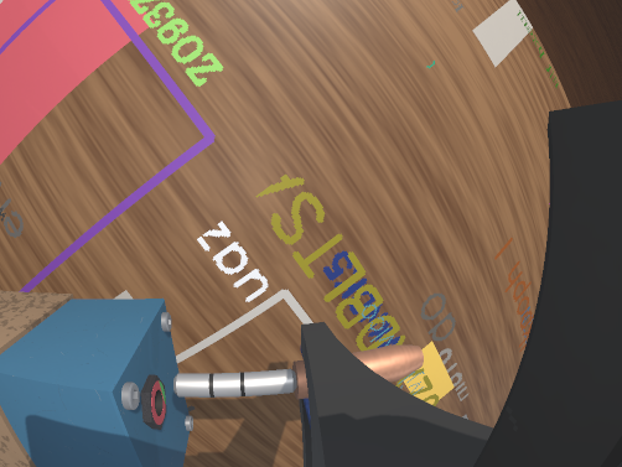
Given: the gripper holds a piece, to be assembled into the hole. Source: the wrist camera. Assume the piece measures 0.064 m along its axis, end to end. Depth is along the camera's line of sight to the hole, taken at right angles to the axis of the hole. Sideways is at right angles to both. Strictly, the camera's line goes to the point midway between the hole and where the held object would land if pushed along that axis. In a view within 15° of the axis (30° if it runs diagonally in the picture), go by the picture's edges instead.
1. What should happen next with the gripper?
Shift the piece 4.8 mm toward the bottom of the picture and 4.6 mm to the near side. Then guide it straight in.
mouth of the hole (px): (158, 402)
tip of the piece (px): (175, 384)
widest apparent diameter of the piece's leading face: 16 px
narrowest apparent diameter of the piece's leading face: 4 px
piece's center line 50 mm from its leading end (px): (370, 368)
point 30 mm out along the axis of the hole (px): (286, 396)
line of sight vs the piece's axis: 76.4 degrees
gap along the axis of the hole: 3.0 mm
